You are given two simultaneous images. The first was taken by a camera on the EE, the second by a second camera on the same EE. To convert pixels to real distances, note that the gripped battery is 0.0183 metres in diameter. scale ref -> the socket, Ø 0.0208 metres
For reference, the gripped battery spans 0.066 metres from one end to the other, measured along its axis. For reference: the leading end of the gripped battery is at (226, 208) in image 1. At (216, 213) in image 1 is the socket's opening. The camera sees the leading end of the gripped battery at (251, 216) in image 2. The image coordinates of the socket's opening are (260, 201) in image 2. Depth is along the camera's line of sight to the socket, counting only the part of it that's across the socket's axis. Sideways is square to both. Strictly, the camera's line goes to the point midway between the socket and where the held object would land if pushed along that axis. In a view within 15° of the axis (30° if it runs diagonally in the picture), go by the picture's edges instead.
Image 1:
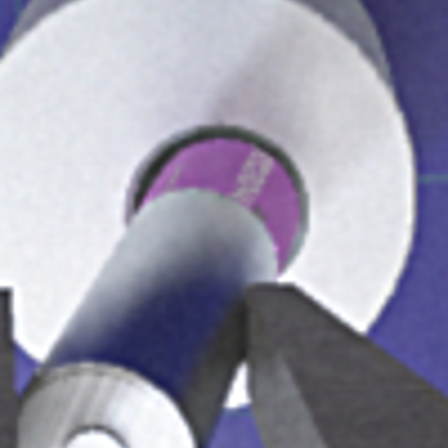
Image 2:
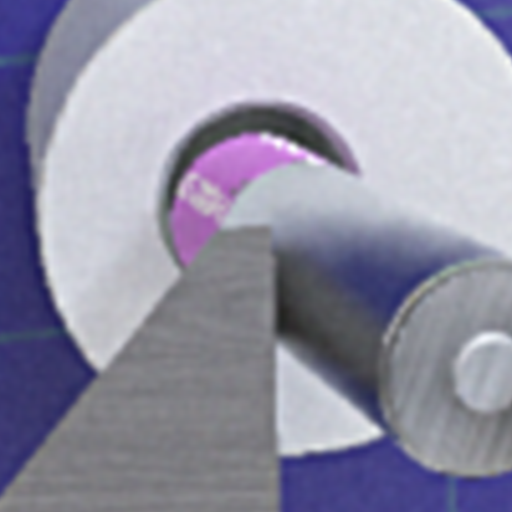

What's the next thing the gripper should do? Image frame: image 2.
Tilt the gripped battery's tail end 10.1 degrees left, pivoting on its tip. Shift the gripped battery 1.7 mm right. Then slide it straight in.
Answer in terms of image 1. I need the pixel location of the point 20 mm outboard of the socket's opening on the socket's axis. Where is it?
(213, 267)
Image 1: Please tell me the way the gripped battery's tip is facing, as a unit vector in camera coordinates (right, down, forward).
[0.30, -0.37, 0.88]
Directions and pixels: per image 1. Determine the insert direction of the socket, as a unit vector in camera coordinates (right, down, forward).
[0.14, -0.33, 0.93]
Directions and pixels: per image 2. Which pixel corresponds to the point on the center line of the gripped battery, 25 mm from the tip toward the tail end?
(325, 265)
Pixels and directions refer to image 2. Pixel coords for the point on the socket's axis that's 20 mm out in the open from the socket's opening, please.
(286, 251)
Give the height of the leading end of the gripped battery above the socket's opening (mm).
1.6
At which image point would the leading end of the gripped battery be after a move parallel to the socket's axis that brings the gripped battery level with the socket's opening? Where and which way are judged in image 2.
(249, 213)
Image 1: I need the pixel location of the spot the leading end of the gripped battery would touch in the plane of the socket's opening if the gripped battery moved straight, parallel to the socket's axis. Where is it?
(226, 204)
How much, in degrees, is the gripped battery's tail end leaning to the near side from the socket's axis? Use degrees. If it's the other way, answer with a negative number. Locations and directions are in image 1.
-3.5
